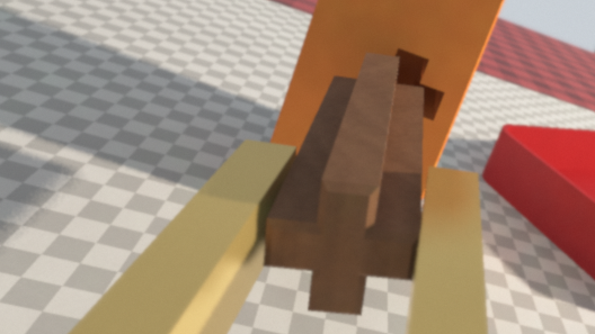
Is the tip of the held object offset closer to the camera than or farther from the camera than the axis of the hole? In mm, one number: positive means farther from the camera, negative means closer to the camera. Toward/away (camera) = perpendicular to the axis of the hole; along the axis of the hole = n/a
0
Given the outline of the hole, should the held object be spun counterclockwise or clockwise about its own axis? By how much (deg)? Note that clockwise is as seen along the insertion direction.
Clockwise, 12 degrees
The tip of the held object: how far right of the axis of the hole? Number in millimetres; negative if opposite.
-5
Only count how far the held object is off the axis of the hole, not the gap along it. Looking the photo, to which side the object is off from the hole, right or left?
Left
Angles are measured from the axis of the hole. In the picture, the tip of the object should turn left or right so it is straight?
right
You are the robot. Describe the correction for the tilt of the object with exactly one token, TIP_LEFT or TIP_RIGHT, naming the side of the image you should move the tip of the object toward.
TIP_RIGHT
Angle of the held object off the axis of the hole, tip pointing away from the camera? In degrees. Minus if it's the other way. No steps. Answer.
-1
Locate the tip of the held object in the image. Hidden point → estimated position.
(377, 95)
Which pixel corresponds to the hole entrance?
(399, 92)
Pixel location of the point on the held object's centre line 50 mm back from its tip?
(358, 181)
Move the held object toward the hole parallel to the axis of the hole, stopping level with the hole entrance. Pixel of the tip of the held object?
(381, 86)
